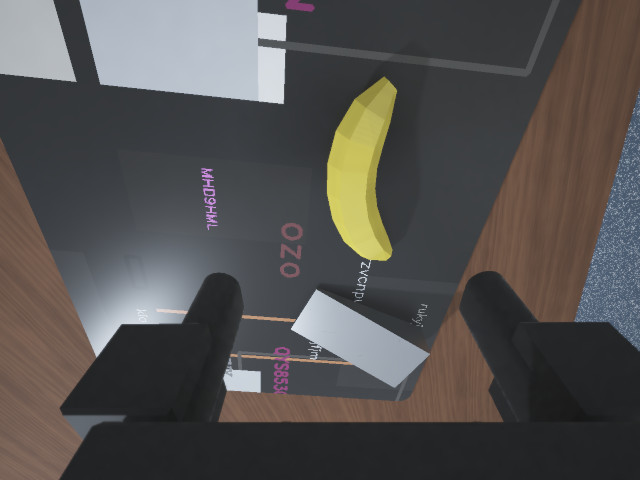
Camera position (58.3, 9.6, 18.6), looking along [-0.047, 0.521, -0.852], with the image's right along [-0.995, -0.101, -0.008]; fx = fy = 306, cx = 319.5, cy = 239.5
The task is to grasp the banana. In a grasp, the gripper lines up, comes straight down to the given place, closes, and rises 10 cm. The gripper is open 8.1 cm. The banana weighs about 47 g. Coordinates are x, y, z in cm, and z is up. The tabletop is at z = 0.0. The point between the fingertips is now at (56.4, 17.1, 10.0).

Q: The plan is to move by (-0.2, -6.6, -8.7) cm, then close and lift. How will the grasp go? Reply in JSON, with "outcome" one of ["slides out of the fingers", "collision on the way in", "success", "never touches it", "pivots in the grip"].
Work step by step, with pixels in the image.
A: Open fingertips: (282, 79) and (444, 76)
Their height above the table: 1.3 cm
Way in: clear.
The fingers overlap it by 0.5 cm from their tips.
They meet a corner or a slope.
That's too steep for friction to hold.
Answer: {"outcome": "slides out of the fingers"}

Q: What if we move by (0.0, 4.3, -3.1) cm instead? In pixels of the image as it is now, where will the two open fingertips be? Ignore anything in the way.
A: (258, 317) and (411, 316)

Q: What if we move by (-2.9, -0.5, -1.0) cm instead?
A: (322, 275) and (529, 273)

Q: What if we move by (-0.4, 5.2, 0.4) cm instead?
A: (253, 388) and (433, 388)
